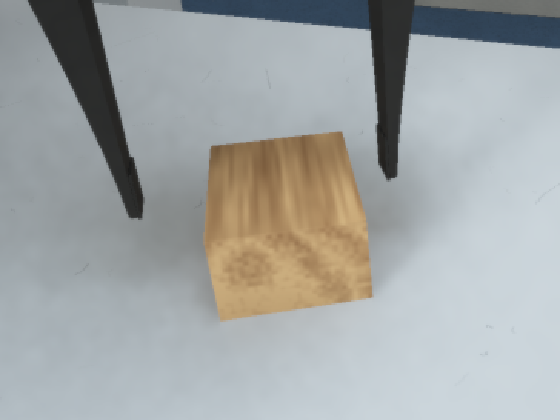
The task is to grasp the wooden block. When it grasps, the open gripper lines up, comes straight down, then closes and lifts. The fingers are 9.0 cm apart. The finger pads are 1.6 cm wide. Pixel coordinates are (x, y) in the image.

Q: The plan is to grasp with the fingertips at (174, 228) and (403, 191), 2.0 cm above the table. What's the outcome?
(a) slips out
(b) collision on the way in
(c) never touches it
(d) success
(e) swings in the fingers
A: d
